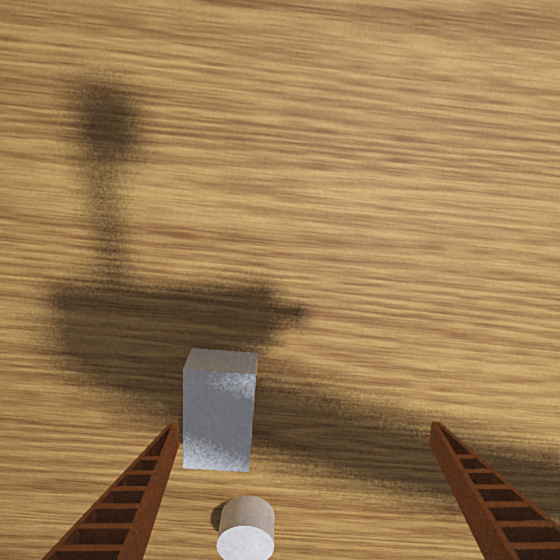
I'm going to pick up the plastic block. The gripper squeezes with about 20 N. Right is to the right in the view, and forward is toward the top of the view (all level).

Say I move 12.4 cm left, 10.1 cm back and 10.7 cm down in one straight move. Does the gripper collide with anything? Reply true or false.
false
